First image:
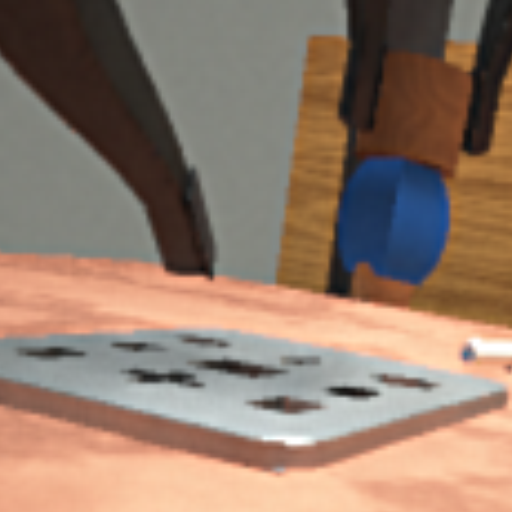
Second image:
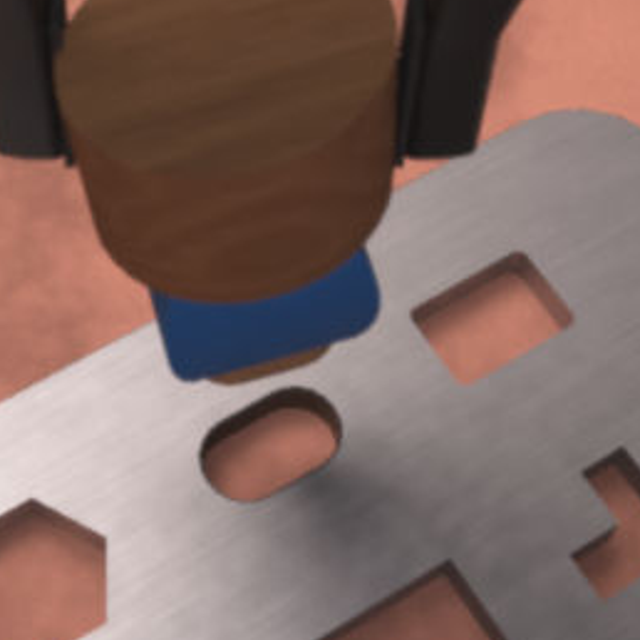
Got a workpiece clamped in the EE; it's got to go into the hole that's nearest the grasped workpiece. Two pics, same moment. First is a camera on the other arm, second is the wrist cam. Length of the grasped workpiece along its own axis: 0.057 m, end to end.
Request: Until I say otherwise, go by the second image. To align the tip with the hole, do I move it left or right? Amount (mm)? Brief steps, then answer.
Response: Tip at (260,336), hole at (271,443)
Gap along the axis ≈ 21.8 mm
Pushed straight in, it lands at (253,420)
Its miss has a component of 20.3 px left
Scale that way ≈ 8.58 px/mm
Offset = 20.3 / 8.58 = 2.4 mm
Answer: 2.4 mm right
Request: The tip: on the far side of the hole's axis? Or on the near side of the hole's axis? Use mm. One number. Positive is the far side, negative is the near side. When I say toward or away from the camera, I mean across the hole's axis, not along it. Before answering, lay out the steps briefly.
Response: The second image: tip at (260,336), hole at (271,443)
The first image: tip at (379,304), hole at (352,392)
Let g be the gap along the axis, d the offset away from the second image's camera, and s the offset to the right in the second image
s ≈ -2.4 mm
In the second image it looks 11.0 mm out along the axis: 0.4 g + 0.92 d + 0.01 s = 11.0
In the first image it looks 21.3 mm out along the axis: 0.99 g - 0.14 d - 0.07 s = 21.3
Solving: g = 21.7 mm, d = 2.5 mm
Answer: 2.5
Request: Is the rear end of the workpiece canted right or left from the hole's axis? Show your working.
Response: Tip at (260,336)
50 mm back along its center line: (231,96)
If it were straight, that would be at (286,68)
The difference has a component of 51.0 px left
At about 11.95 px/mm, that's 51.0 / 11.95 = 4.3 mm
Its rear end leans asin(4.3 / 50) = 5° that way, so its tip points right
Answer: Left
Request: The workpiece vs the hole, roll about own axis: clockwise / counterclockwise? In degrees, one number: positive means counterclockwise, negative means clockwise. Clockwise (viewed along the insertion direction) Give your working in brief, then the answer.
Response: Across its tip, its midline runs from (190,356) to (331,317)
Matched to the hole, that would run from (198,374) to (322,299)
So it's rolled about 17° clockwise
Answer: -17
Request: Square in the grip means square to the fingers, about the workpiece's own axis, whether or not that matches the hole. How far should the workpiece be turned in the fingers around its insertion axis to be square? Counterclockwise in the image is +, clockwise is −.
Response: -15°
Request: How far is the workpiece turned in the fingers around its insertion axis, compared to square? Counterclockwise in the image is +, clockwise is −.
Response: 15°
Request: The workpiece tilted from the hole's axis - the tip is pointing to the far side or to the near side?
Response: Far side
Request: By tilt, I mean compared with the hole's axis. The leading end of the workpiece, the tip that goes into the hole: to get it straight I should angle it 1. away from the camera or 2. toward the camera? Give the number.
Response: 2
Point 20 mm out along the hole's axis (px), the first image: (364,309)
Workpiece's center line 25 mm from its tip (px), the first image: (398,201)
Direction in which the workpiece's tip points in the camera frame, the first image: [-0.18, 0.98, -0.05]
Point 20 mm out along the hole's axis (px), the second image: (279,368)
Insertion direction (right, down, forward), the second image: [-0.02, 0.53, 0.85]
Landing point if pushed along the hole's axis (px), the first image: (366,394)
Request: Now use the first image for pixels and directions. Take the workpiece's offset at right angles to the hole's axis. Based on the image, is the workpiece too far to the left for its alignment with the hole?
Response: No
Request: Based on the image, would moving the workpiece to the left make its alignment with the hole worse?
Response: No
